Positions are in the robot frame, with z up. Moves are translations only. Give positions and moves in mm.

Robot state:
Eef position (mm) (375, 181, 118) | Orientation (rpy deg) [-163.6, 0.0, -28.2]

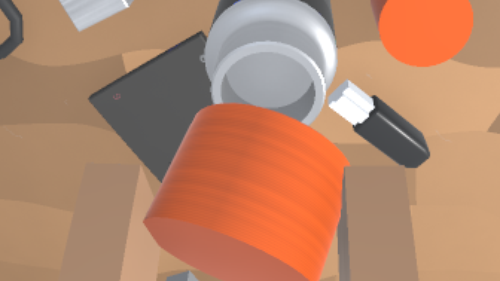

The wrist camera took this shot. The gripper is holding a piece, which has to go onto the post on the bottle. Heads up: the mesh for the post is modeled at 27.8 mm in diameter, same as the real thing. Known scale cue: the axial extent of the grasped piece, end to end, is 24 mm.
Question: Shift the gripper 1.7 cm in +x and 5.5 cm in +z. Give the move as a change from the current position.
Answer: (17, 0, 55)

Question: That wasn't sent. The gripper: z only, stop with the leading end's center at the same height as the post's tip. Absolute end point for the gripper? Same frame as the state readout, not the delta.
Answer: (375, 181, 92)
